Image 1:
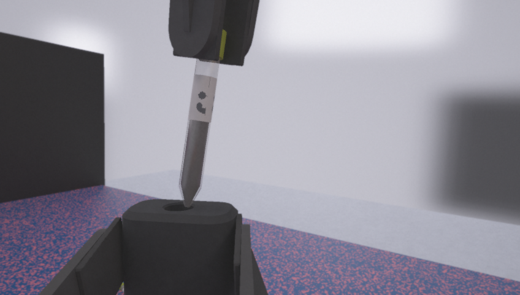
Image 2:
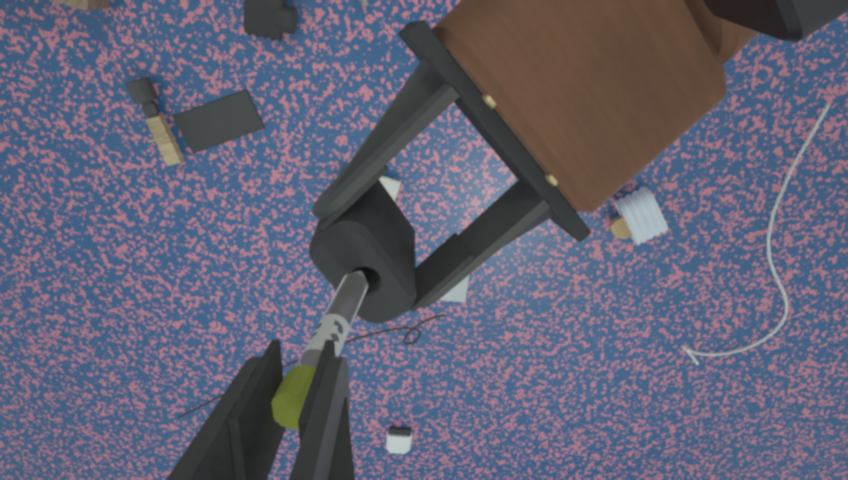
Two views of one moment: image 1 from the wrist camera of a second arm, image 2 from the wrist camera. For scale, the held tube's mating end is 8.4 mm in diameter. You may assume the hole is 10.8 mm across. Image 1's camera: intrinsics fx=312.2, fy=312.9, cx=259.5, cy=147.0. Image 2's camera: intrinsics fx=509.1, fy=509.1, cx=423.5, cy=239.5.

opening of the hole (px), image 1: (178, 206)
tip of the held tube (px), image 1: (187, 206)
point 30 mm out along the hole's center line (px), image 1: (178, 126)
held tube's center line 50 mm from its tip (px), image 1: (206, 72)
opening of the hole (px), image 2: (364, 281)
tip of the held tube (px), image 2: (359, 273)
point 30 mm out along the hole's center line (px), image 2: (354, 338)
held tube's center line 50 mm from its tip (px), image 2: (314, 367)
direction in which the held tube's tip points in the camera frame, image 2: [0.11, -0.40, 0.91]
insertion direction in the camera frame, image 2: [-0.01, -0.47, 0.88]
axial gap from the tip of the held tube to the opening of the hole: 0.0003 m
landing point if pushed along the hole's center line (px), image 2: (359, 273)
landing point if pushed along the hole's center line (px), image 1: (187, 207)
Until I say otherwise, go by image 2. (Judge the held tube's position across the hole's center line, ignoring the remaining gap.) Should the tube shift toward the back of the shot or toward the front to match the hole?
Toward the back
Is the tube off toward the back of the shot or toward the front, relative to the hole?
Toward the front
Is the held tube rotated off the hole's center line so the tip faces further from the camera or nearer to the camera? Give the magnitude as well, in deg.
further, 3.2°
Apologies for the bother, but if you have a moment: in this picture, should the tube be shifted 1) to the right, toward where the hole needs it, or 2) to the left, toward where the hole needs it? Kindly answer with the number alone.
1
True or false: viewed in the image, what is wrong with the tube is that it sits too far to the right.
False
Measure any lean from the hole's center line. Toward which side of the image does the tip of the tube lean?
Right
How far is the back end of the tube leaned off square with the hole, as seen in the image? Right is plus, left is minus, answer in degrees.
-7.5°
